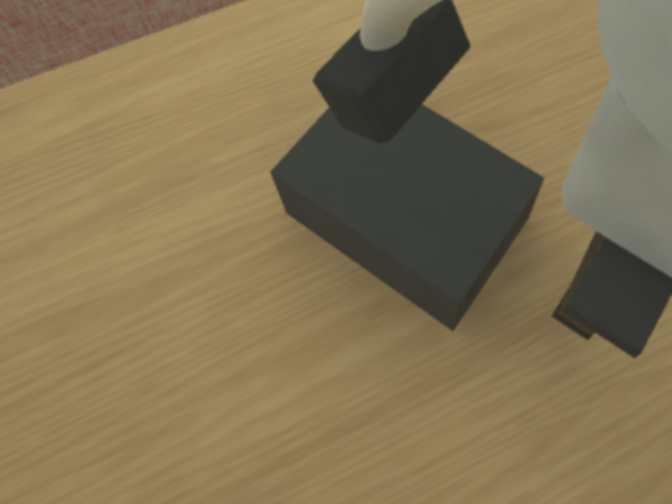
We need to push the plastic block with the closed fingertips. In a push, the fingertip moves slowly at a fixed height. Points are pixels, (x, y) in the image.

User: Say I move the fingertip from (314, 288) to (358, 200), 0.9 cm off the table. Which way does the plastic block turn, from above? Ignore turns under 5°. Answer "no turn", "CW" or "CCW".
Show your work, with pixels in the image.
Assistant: In the image, it goes mostly up.
The center of mass is at (407, 196). Projected to the push's height, it's at (407, 208).
The push's line passes left of the center of mass.
Pushing up, left of the center of mass, turns it clockwise.
Answer: CW
